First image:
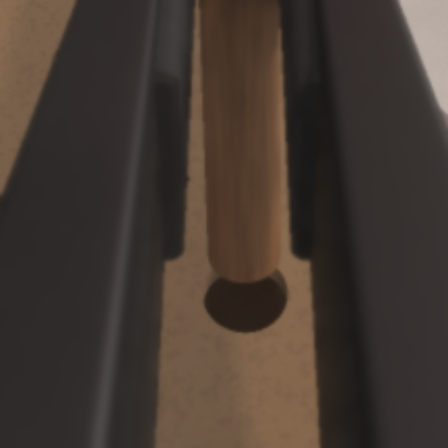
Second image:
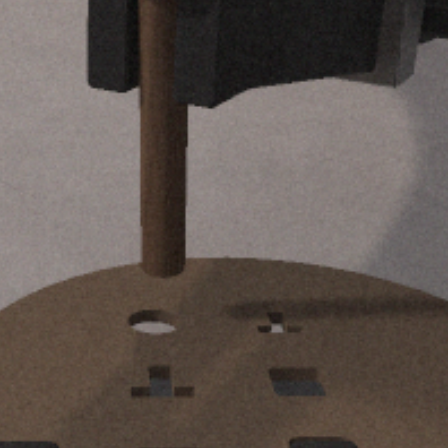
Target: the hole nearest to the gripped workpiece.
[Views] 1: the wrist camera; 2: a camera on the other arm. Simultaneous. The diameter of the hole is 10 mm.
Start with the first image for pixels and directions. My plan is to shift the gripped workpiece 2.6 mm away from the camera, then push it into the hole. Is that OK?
Not yet. Tilt the gripped workpiece's rear end 7° towards the camera, pivoting on its bottom. Then make that move, and guide it straight in.
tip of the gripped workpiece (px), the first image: (244, 252)
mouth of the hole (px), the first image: (245, 292)
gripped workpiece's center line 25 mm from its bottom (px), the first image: (240, 64)
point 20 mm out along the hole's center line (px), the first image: (245, 172)
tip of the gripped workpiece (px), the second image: (163, 266)
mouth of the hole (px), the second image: (154, 321)
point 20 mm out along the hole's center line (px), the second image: (158, 221)
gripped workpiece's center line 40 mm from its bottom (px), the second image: (164, 54)
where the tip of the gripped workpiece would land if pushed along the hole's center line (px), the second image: (160, 316)
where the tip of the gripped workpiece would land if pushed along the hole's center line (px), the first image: (244, 313)
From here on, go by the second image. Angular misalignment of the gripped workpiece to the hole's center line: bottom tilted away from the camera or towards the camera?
away
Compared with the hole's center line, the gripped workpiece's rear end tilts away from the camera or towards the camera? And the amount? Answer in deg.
towards, 7°
